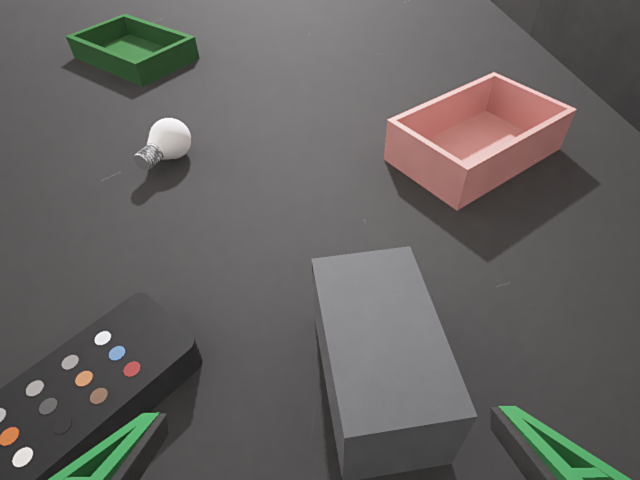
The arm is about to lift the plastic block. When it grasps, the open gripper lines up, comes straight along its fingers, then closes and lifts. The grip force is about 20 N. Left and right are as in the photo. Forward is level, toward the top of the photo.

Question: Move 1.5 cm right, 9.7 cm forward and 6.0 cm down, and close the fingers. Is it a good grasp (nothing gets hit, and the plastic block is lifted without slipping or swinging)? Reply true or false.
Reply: true
